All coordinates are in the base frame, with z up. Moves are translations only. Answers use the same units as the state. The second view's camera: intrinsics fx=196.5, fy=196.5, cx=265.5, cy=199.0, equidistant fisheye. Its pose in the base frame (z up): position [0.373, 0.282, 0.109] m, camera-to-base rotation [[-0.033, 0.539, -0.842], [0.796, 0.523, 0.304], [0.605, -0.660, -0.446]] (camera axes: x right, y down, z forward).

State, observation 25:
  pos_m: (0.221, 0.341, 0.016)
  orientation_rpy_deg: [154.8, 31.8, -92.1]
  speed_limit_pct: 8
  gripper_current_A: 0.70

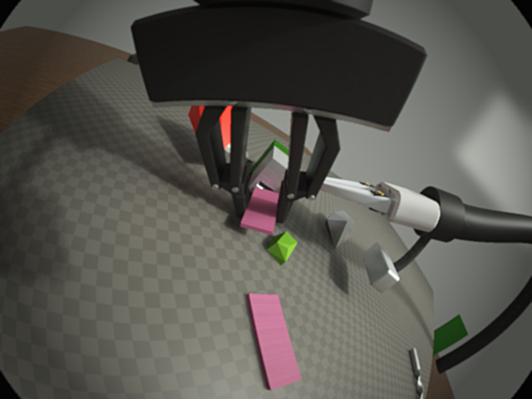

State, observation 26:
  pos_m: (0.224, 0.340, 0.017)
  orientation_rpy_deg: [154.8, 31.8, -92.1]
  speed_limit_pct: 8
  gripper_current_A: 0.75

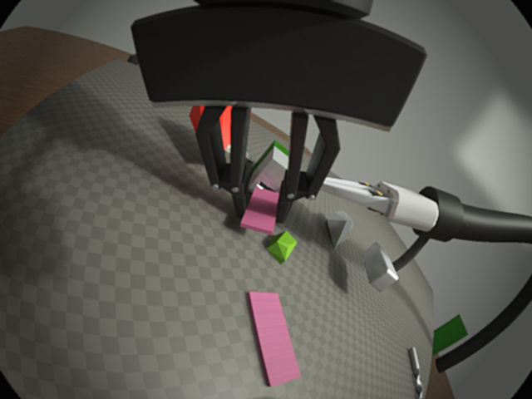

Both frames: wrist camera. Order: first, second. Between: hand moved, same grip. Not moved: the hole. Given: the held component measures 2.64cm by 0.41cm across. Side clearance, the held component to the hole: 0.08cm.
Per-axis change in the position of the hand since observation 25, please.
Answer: (0.003, -0.001, 0.001)
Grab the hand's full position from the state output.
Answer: (0.224, 0.340, 0.017)
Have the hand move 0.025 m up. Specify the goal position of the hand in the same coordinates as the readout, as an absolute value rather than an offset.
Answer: (0.224, 0.340, 0.042)
